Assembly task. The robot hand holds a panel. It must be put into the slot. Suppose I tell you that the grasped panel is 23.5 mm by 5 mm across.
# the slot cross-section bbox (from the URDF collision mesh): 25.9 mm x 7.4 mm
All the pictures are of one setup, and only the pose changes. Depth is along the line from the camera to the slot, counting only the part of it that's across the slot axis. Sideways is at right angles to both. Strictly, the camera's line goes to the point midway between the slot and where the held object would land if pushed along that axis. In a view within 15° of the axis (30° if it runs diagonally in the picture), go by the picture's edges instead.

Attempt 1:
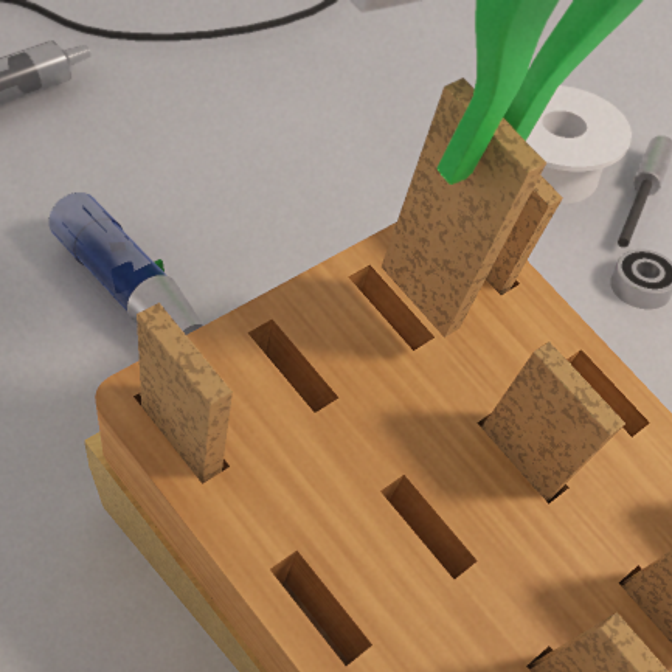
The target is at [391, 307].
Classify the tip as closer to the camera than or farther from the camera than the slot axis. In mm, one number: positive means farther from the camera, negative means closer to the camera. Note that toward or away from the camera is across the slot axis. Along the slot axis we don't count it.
-3.0

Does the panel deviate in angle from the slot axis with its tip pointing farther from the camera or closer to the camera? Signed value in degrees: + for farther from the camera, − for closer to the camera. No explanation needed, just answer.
0

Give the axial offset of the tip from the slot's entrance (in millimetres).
11.4 mm

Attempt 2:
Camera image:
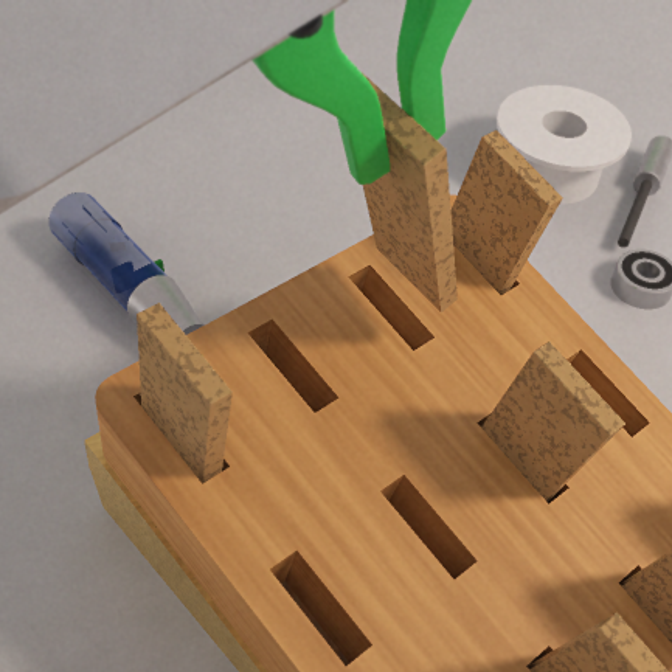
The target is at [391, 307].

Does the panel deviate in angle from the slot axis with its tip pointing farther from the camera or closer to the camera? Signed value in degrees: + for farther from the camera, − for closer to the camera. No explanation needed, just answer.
13

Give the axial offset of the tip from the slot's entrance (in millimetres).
14.7 mm

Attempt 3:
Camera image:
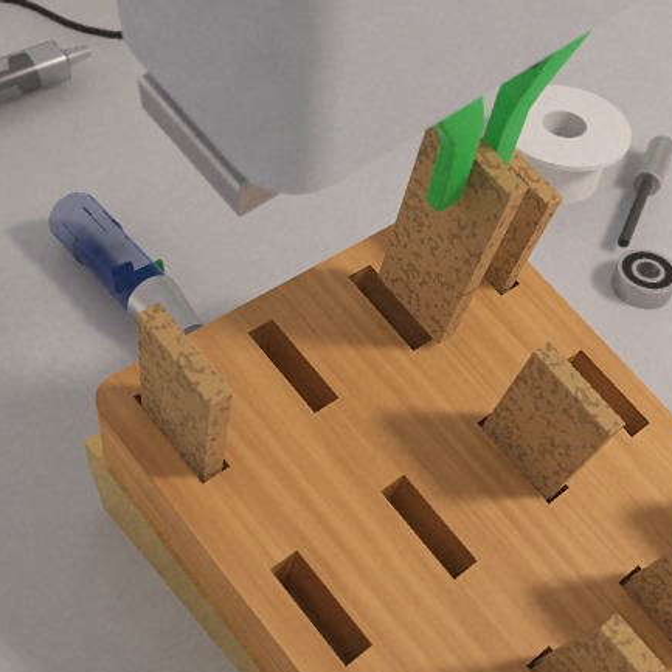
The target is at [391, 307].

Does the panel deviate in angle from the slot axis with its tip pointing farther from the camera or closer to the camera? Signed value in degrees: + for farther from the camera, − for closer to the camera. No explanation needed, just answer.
2

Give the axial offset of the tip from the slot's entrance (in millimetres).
3.0 mm

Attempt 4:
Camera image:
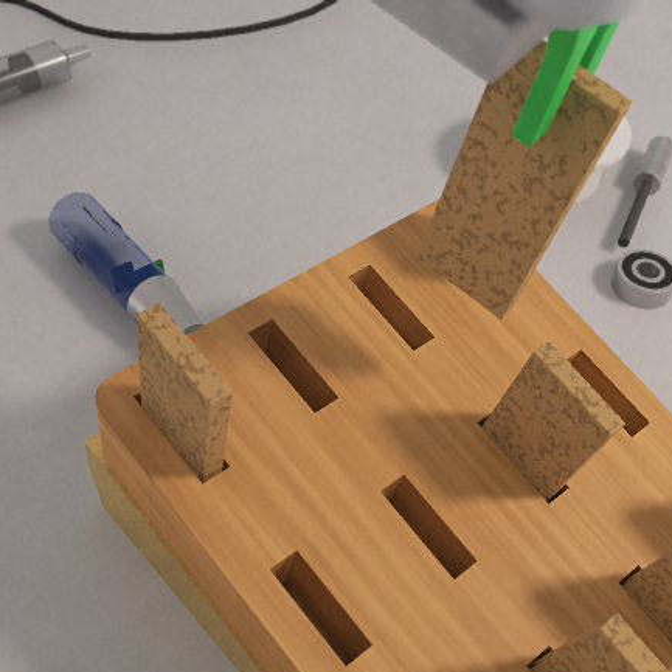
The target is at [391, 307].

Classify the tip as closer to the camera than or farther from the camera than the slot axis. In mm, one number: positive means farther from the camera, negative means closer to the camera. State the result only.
-6.9

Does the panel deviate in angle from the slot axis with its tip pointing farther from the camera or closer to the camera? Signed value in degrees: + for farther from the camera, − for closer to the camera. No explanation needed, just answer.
-5

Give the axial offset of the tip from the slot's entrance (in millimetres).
27.4 mm

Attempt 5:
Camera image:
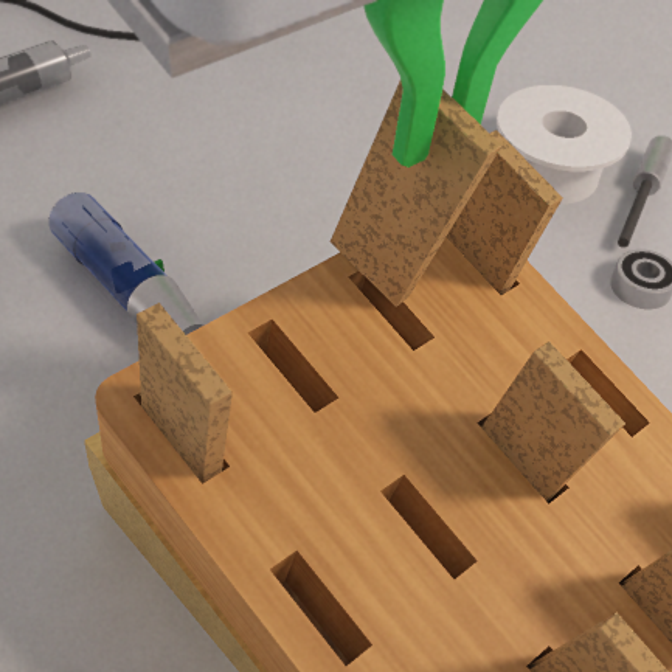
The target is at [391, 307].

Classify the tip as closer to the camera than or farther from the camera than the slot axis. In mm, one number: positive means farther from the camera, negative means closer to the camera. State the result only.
6.5

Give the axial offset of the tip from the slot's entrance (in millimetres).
2.5 mm

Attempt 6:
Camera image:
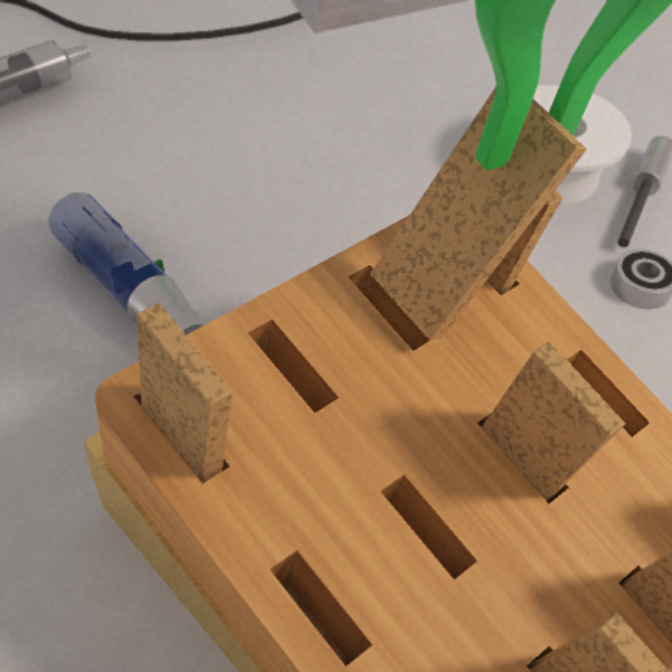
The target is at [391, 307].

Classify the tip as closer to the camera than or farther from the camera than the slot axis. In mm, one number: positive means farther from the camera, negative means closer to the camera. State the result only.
-2.1

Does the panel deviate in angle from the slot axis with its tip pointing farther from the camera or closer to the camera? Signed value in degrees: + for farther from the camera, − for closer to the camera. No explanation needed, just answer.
-27

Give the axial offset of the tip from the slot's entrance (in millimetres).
4.9 mm
